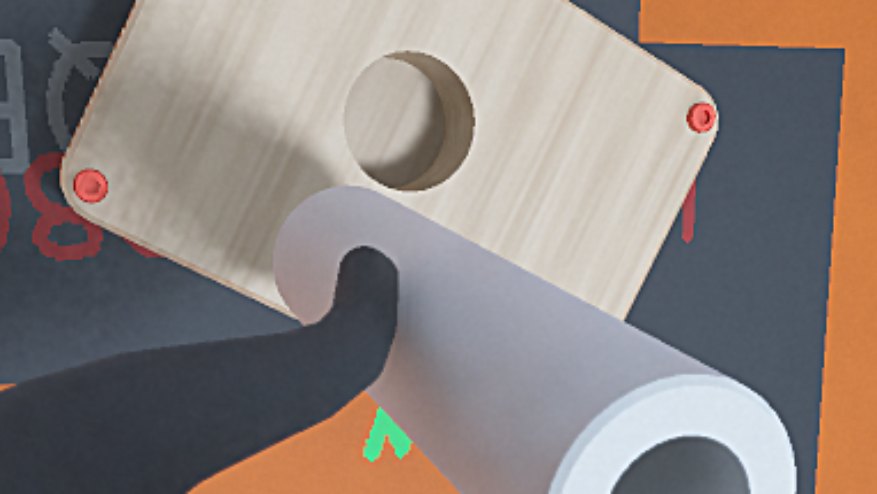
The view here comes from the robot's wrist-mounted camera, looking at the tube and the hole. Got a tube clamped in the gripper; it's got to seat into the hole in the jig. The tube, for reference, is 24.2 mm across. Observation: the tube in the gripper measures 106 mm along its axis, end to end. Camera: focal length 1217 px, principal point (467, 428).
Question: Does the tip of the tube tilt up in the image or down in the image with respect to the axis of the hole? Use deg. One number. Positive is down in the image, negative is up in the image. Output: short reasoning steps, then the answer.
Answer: Tip at (347, 261)
50 mm back along its center line: (451, 341)
If it were straight, that would be at (439, 296)
The difference has a component of 45.6 px down in the image
At about 8.02 px/mm, that's 45.6 / 8.02 = 5.7 mm
Its back end leans asin(5.7 / 50) = 7° that way, so its tip points up in the image
Answer: -7

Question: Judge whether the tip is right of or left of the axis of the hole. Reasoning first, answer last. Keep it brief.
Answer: Tip at (347, 261), hole at (410, 122)
Gap along the axis ≈ 26.2 mm
Pushed straight in, it lands at (314, 248)
Its miss has a component of 98.6 px left
Scale that way ≈ 5.37 px/mm
Offset = 98.6 / 5.37 = 18.4 mm
Answer: Left

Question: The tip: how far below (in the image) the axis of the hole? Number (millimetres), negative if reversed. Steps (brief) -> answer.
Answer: Tip at (347, 261), hole at (410, 122)
Gap along the axis ≈ 26.2 mm
Pushed straight in, it lands at (314, 248)
Its miss has a component of 125.2 px down in the image
Scale that way ≈ 5.63 px/mm
Offset = 125.2 / 5.63 = 22.2 mm
Answer: 22.2

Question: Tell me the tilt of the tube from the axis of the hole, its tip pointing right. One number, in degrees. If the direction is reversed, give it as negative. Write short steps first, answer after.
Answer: Tip at (347, 261)
50 mm back along its center line: (451, 341)
If it were straight, that would be at (439, 296)
The difference has a component of 12.5 px right
At about 7.69 px/mm, that's 12.5 / 7.69 = 1.6 mm
Its back end leans asin(1.6 / 50) = 2° that way, so its tip points left
Answer: -2
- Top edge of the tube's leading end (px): (347, 185)
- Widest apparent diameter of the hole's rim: 141 px
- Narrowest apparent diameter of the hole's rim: 130 px
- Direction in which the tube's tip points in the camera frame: [-0.35, -0.32, 0.88]
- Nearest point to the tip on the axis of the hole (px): (455, 119)
